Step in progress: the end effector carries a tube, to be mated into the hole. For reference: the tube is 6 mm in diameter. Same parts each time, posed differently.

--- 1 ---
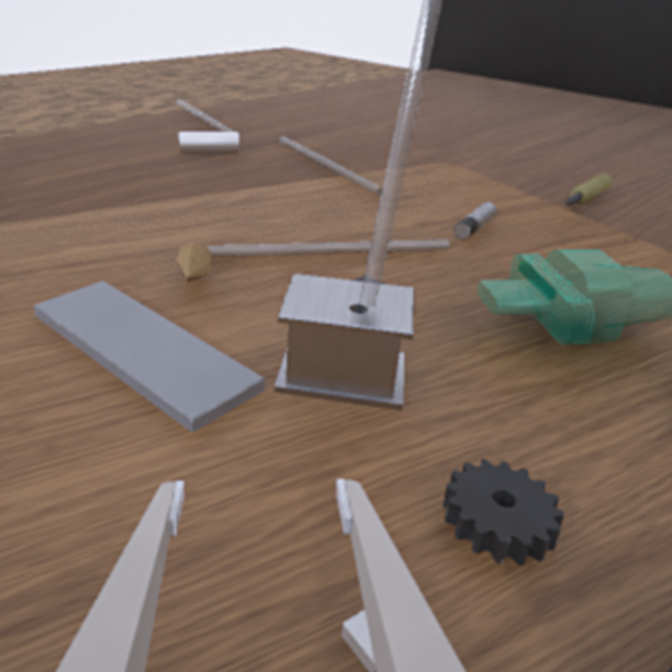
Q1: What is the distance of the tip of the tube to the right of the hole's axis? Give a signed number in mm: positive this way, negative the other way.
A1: 3

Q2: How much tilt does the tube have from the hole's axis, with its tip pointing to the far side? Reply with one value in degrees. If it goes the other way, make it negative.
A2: -16

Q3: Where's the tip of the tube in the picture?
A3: x=367, y=304

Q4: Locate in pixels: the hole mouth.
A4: x=358, y=308

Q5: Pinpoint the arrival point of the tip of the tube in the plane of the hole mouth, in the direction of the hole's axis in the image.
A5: x=366, y=312

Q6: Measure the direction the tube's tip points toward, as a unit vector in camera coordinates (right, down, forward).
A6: [-0.18, 0.96, 0.20]

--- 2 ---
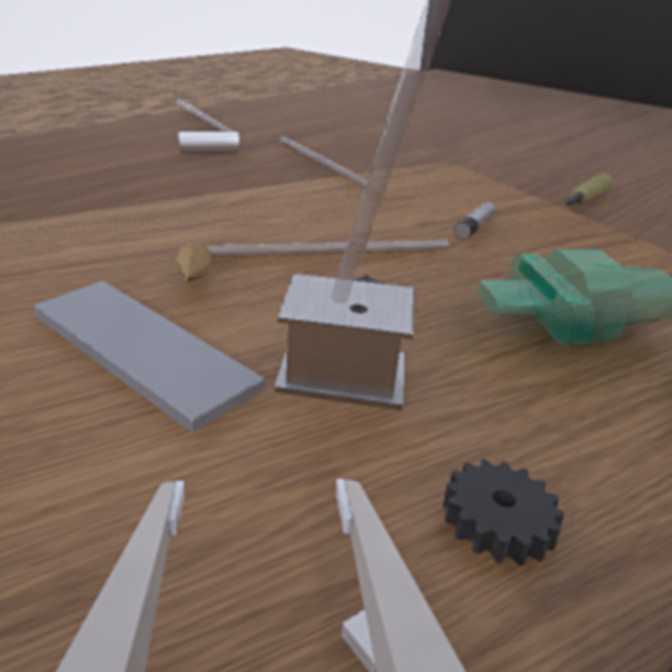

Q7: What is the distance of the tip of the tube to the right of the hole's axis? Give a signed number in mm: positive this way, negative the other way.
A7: -7

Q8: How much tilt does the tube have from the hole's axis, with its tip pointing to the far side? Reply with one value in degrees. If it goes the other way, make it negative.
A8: 13

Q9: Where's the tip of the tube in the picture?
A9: x=339, y=298

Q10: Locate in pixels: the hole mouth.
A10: x=358, y=308

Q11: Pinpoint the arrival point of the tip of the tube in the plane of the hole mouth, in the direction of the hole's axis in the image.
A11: x=337, y=313

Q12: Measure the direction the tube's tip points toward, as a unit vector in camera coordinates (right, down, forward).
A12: [-0.17, 0.74, 0.65]

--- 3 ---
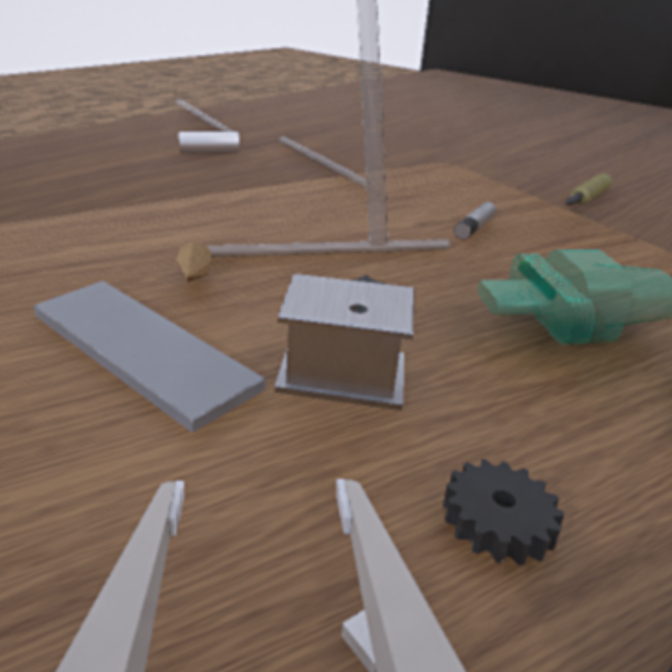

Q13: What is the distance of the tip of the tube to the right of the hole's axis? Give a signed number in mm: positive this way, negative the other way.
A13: 4

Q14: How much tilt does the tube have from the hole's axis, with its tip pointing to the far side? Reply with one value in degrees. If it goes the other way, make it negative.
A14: -4

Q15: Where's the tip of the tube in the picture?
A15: x=378, y=243

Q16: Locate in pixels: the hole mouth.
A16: x=358, y=308

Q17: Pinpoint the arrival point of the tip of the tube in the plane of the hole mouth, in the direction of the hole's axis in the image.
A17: x=370, y=321

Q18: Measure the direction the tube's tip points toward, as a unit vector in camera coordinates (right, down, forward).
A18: [0.10, 0.93, 0.36]

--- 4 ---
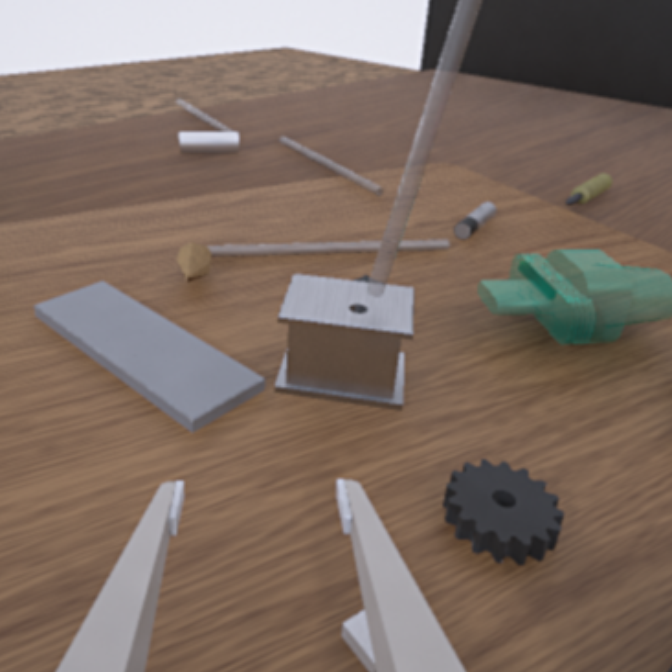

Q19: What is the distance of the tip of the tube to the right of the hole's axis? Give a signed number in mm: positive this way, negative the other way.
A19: 5

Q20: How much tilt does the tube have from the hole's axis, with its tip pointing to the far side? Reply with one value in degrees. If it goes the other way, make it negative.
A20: 1

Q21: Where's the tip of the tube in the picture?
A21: x=374, y=292

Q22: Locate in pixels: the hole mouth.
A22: x=358, y=308

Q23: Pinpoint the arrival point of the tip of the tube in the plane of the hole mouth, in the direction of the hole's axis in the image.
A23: x=372, y=311

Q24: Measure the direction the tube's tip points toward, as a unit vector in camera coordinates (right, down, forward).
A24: [-0.21, 0.86, 0.47]

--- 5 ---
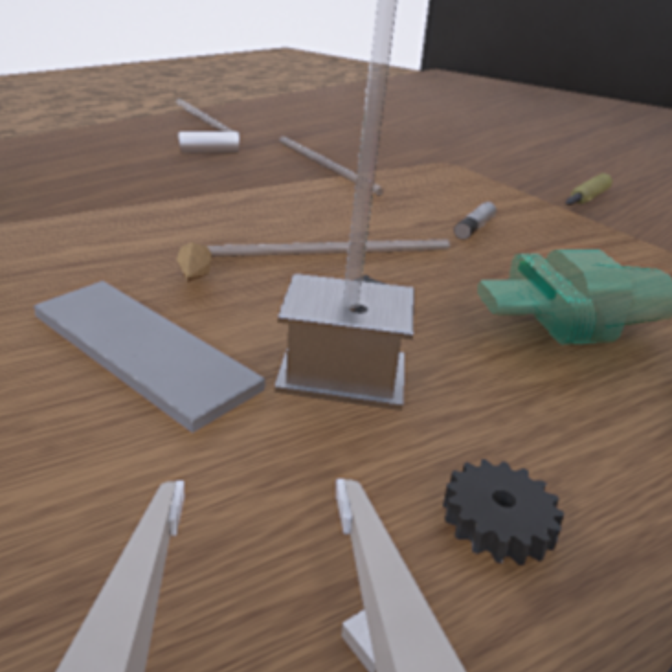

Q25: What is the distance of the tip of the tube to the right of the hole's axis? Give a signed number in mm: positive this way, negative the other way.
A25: -3

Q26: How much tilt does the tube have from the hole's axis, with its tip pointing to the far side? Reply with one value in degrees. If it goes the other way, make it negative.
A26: -3

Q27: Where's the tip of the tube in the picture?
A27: x=350, y=304

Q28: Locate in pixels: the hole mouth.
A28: x=358, y=308

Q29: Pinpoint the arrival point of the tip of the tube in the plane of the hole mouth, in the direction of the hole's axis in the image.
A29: x=350, y=306

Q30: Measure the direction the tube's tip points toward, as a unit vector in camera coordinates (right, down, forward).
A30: [-0.06, 0.91, 0.40]

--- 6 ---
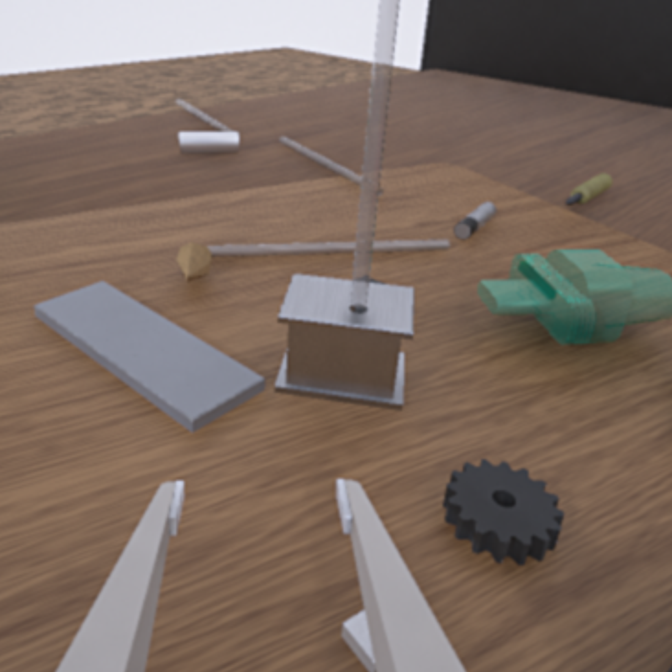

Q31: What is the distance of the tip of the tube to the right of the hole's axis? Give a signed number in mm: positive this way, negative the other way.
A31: 0

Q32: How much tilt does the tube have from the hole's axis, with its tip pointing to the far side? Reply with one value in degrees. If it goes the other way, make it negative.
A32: 0

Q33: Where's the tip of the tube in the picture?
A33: x=358, y=303

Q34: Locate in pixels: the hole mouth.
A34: x=358, y=308

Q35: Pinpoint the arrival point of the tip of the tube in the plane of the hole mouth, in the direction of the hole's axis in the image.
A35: x=357, y=308

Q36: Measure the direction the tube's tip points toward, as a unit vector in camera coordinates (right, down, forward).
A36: [-0.03, 0.90, 0.44]

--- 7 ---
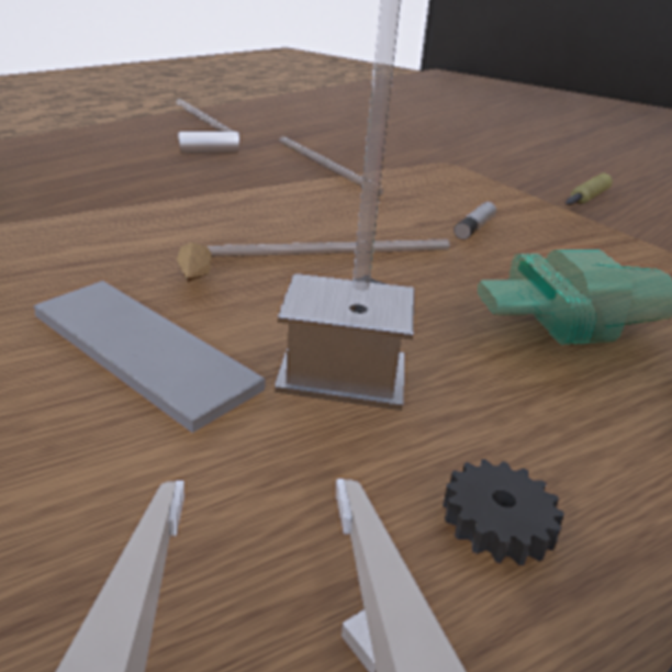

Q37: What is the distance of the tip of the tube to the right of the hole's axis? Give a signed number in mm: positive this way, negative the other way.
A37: 0

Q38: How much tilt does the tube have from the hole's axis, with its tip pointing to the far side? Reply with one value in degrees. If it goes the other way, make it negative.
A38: 0

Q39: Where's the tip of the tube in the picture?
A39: x=360, y=286

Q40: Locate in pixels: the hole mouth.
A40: x=358, y=308

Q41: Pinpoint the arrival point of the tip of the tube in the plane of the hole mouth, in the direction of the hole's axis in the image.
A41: x=358, y=308

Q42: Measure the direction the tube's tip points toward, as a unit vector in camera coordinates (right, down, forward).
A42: [-0.03, 0.90, 0.44]

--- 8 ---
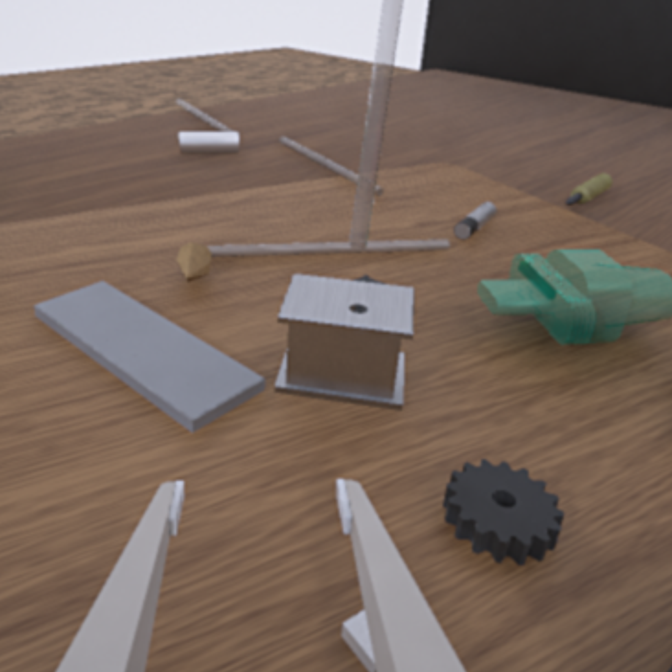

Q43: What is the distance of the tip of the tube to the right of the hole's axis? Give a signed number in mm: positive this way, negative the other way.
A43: -2

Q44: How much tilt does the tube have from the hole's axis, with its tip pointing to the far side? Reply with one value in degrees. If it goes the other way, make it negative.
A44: 0

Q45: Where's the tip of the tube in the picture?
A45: x=357, y=245

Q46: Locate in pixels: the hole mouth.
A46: x=358, y=308

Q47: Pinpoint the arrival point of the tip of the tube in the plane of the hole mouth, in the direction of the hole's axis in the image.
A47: x=351, y=310

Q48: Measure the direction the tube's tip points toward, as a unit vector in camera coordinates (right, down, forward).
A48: [-0.07, 0.89, 0.45]
